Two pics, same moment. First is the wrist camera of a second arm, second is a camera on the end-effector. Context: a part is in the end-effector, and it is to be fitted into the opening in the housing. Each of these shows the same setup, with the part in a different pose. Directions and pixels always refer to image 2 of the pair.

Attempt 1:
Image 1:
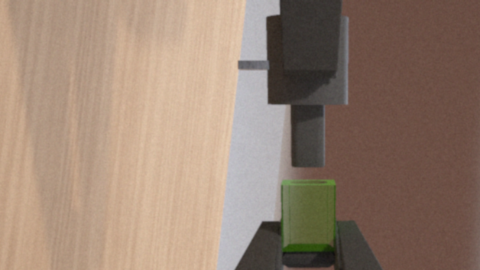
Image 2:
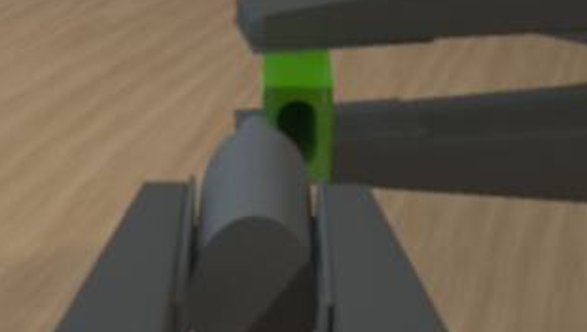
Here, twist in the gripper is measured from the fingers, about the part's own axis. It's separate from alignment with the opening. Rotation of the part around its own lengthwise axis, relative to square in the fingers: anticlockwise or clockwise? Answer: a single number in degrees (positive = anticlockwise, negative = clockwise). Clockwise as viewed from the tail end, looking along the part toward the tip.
0
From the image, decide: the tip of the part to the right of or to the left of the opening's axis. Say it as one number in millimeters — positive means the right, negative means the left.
-6
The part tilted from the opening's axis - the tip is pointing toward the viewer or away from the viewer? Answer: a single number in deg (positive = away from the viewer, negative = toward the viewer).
0
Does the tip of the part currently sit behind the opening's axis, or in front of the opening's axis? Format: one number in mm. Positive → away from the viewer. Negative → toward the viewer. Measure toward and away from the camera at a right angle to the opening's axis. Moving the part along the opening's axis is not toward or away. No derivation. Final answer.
0

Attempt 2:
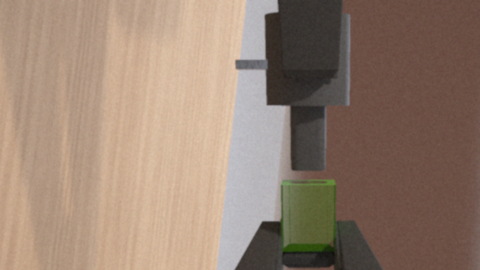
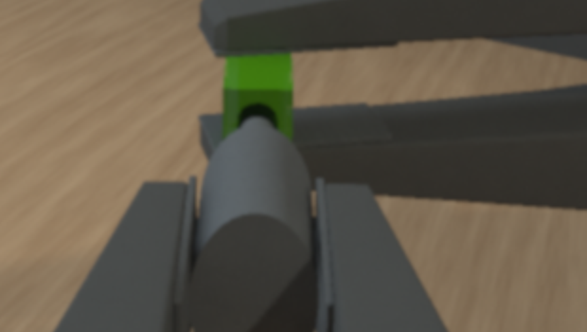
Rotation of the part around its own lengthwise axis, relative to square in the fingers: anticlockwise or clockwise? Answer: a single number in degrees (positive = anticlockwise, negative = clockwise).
0
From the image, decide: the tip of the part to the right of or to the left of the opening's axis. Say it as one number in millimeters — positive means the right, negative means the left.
0
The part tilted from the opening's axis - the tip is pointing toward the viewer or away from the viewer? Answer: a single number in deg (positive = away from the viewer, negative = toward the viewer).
0
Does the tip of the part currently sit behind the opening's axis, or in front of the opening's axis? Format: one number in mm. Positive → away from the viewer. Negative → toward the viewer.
0
